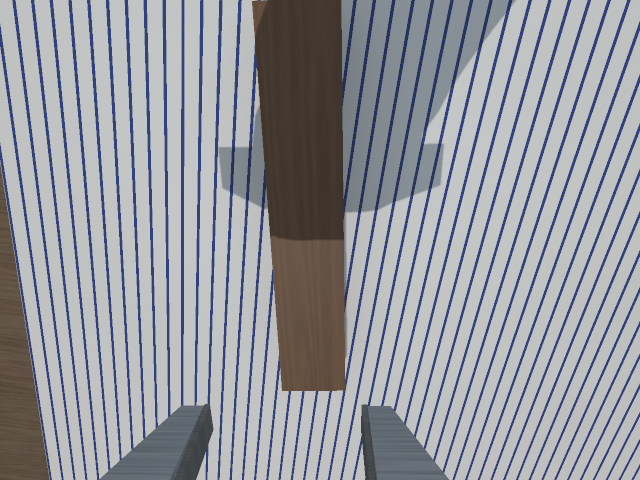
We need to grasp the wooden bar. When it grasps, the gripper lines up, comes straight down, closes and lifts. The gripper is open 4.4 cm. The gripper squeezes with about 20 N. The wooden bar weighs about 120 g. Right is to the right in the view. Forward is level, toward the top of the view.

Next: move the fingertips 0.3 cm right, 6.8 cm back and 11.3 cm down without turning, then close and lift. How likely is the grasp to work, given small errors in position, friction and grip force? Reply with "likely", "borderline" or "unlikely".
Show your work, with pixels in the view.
Open fingertips: [277, 363] and [348, 363]
Their height above the table: 1.2 cm
Way in: clear.
The fingers overlap it by 1.5 cm from their tips.
Width at the pads: 3.6 cm
Once gripped, the pads press on it head-on.
Weight: about 120 g
Center of mass: [307, 220], 9.3 cm horizontally from the middle of where it's gripped
The pads can hold that.
Answer: likely

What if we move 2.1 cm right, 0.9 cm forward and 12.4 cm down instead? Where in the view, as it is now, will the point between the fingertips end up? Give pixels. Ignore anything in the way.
[343, 242]

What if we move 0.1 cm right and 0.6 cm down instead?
[290, 401]

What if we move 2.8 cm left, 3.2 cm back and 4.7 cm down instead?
[235, 390]

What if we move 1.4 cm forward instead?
[284, 376]
